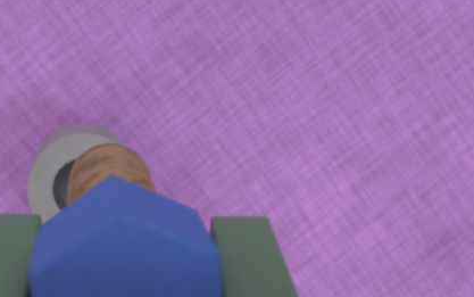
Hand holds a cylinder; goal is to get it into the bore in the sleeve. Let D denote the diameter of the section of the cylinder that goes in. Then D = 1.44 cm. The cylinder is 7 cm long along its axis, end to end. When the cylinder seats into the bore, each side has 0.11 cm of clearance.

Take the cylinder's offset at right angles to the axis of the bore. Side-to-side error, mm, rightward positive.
3.6 mm
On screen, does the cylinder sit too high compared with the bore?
Yes
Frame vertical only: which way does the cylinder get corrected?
Toward the bottom
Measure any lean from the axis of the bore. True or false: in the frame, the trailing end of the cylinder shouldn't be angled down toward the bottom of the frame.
True
